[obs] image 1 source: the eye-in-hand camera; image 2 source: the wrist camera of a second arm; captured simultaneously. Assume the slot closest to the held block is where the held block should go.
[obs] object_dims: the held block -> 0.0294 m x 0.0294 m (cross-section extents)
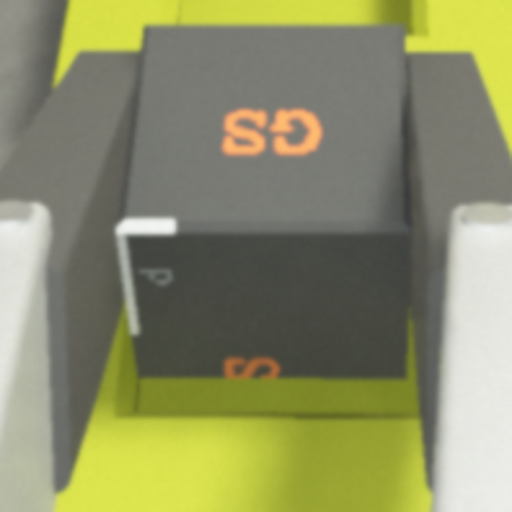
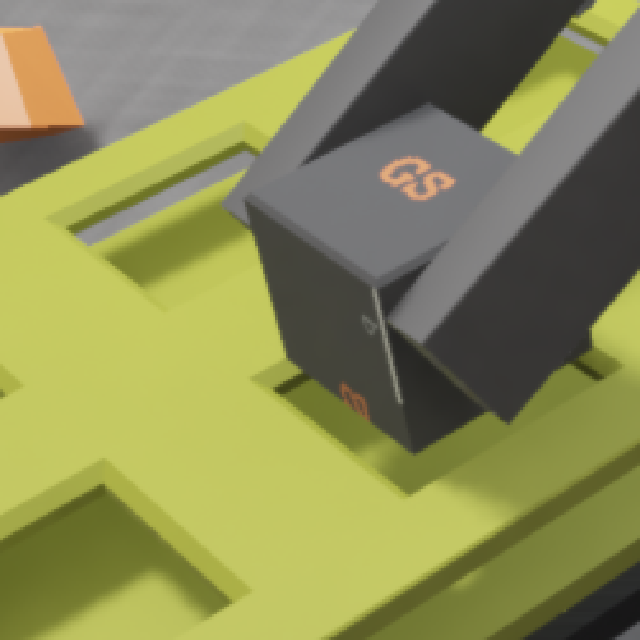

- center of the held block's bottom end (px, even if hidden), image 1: (276, 273)
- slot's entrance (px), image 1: (285, 281)
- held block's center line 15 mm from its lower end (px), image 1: (272, 190)
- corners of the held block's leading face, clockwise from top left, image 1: (166, 180), (394, 181), (399, 377), (146, 375)
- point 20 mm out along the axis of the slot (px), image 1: (280, 170)
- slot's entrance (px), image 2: (434, 372)
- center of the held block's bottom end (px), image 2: (439, 358)
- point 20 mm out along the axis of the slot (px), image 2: (408, 248)
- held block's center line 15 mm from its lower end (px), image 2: (420, 265)
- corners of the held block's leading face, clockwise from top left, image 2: (295, 363), (460, 272), (585, 353), (416, 454)
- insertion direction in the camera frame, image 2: [0.09, 0.75, 0.66]
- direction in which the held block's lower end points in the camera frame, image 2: [0.09, 0.75, 0.66]
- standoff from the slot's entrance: 2 mm
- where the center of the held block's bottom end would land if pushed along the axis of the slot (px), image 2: (442, 372)
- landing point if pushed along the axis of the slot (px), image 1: (277, 286)

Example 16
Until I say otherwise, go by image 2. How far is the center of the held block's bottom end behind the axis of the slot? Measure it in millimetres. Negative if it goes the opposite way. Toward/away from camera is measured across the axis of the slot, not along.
0

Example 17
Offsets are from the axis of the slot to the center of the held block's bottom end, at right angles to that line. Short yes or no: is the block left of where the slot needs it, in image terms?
No

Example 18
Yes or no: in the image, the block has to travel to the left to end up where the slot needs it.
Yes

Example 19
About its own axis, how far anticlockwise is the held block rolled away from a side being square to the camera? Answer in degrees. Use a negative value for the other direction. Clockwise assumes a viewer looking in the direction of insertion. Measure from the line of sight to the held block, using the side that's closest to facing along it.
29

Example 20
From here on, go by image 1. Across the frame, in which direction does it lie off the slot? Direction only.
left

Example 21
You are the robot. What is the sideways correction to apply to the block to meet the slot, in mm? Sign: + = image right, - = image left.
+1 mm
